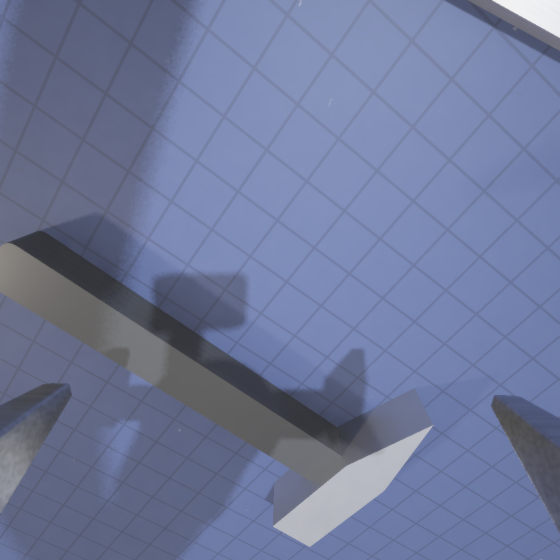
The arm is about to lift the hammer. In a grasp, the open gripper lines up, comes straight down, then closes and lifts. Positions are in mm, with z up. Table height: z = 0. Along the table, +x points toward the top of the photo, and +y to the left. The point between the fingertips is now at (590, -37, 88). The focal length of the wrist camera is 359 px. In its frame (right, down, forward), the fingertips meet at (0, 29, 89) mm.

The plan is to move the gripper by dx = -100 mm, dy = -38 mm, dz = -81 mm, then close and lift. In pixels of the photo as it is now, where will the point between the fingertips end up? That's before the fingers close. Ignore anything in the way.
(351, 442)

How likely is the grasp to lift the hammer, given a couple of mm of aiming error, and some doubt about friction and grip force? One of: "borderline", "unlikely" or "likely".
borderline
